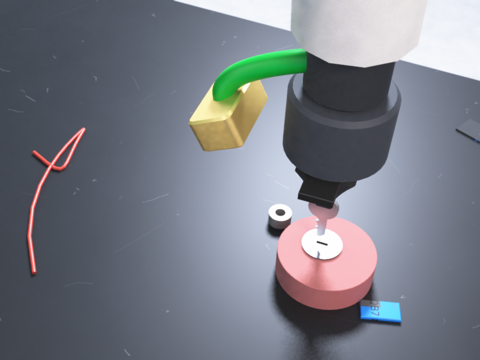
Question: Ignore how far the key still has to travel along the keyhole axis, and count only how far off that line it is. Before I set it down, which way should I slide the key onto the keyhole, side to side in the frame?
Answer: Right
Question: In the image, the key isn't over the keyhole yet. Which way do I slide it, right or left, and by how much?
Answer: Right, 3.3 mm
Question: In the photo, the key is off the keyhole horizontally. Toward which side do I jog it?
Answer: The right side
